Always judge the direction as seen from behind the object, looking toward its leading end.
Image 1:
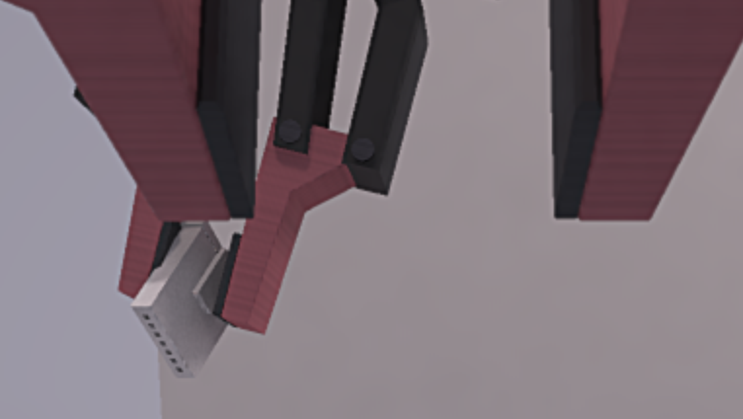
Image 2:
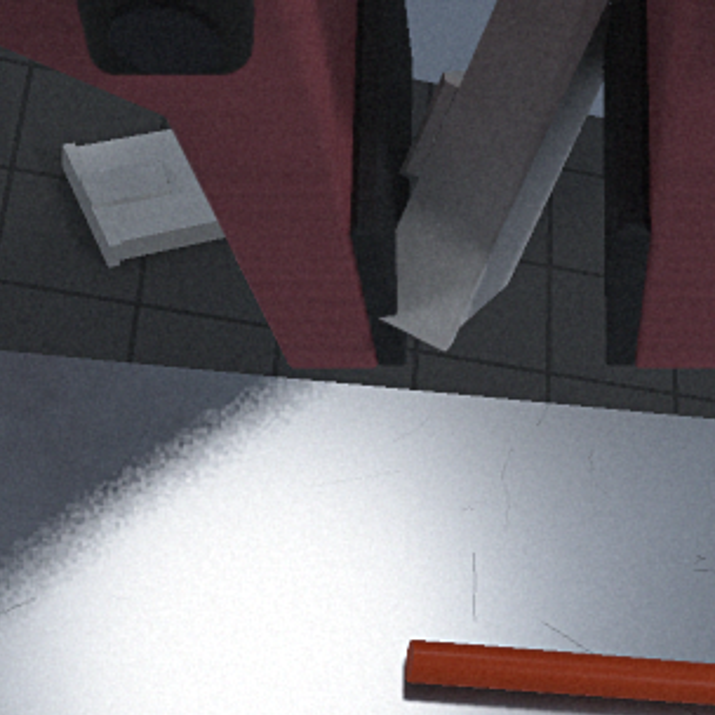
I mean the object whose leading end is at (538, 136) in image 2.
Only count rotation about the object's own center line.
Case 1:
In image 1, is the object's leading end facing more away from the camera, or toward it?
Toward

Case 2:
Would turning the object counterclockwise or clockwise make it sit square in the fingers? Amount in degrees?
26.0° counterclockwise

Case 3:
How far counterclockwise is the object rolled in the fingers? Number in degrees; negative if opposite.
-26.0
